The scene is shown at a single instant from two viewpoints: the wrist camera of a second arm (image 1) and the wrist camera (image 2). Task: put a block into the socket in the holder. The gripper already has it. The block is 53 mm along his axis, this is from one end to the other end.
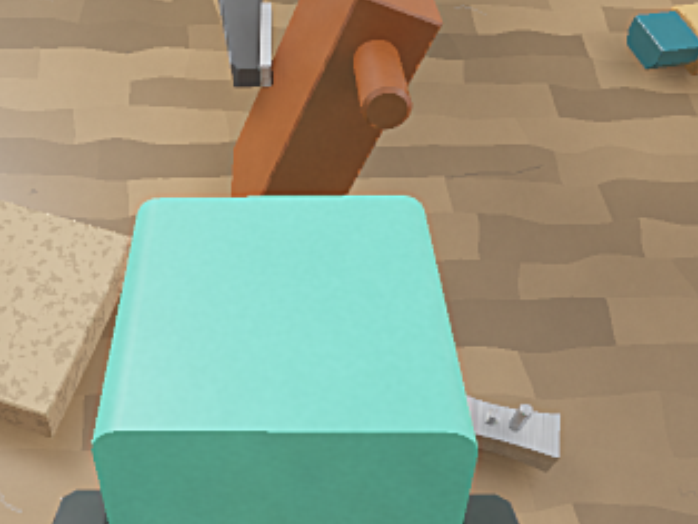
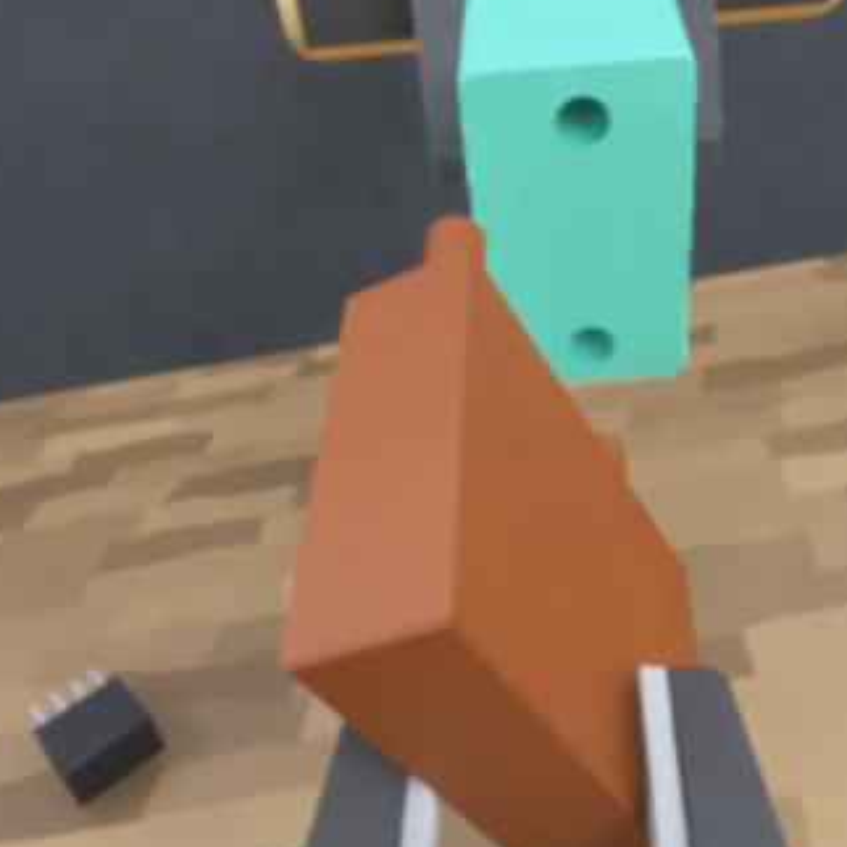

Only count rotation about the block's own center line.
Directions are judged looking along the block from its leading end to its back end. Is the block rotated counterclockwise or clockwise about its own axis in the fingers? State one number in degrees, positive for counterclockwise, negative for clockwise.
-25

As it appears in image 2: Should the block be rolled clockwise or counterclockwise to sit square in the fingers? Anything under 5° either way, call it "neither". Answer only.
Clockwise

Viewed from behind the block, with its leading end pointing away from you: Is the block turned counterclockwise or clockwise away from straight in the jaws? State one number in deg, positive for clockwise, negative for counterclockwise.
-25

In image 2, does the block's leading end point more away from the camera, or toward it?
Away

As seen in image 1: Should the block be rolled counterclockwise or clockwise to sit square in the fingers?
Counterclockwise
